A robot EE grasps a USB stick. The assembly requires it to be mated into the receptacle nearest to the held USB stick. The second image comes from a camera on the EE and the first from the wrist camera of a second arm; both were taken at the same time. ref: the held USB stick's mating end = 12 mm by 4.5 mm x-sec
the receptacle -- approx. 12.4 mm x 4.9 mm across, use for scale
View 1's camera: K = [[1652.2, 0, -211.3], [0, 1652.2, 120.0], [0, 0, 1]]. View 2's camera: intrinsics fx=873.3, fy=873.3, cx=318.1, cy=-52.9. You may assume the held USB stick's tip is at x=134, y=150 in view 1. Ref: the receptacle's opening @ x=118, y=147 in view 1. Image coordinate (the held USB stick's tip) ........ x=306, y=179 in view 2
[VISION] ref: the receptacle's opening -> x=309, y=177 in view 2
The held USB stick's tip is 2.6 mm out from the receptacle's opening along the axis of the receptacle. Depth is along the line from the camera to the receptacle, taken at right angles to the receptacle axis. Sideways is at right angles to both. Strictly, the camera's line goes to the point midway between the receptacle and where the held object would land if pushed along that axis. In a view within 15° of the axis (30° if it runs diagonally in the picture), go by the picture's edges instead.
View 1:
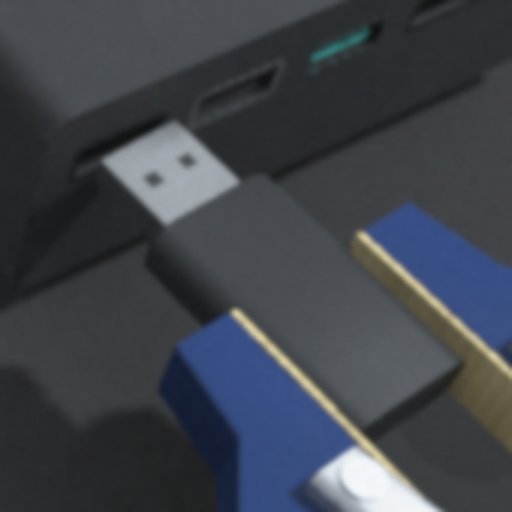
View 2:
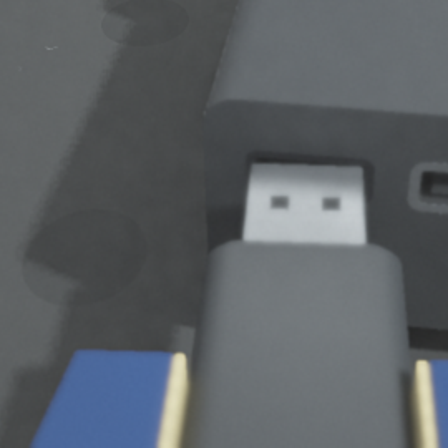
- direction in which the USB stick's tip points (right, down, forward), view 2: [0.01, -0.49, 0.87]
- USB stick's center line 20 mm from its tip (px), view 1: x=251, y=265
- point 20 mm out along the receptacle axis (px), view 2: x=289, y=331
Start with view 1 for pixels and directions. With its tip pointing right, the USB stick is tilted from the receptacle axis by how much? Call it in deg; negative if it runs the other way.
-3
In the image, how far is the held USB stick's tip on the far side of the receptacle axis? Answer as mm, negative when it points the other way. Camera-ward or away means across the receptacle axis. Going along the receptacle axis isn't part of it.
-1.9
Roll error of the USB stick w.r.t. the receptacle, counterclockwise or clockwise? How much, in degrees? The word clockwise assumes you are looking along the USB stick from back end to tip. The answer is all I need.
0 deg
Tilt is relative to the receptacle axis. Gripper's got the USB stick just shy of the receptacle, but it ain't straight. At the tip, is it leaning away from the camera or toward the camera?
Toward
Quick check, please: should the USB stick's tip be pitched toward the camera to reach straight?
No
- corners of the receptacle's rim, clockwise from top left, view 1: x=81, y=152, x=162, y=116, x=153, y=142, x=73, y=178
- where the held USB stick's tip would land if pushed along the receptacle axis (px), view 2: x=308, y=162
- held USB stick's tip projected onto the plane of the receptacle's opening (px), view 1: x=120, y=135
